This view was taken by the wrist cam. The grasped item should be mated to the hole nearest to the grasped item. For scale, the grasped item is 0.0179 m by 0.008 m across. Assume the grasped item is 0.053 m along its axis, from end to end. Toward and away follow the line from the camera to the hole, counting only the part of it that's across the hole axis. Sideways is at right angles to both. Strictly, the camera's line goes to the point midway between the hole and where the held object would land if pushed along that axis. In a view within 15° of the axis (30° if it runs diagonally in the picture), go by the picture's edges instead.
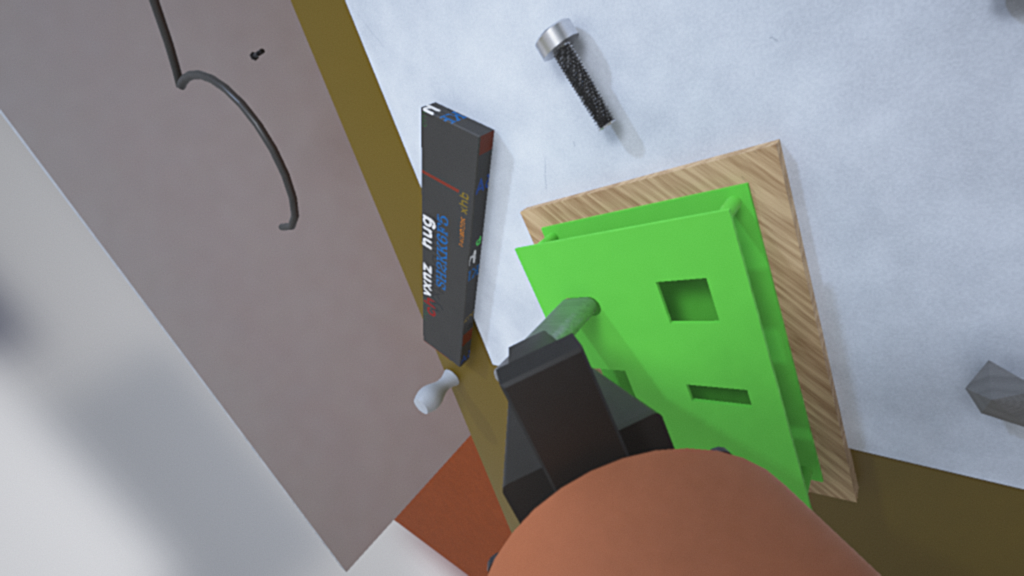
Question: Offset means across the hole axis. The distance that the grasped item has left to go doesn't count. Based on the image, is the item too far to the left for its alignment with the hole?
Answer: Yes
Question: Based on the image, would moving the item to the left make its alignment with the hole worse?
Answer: Yes
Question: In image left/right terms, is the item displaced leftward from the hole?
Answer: Yes
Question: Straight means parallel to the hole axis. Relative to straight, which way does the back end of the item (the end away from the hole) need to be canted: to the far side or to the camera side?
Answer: Far side
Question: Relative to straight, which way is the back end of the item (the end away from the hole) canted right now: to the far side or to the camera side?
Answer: Camera side
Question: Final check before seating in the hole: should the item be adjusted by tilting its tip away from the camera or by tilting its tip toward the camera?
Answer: It should be adjusted by tilting its tip 3° toward the camera.
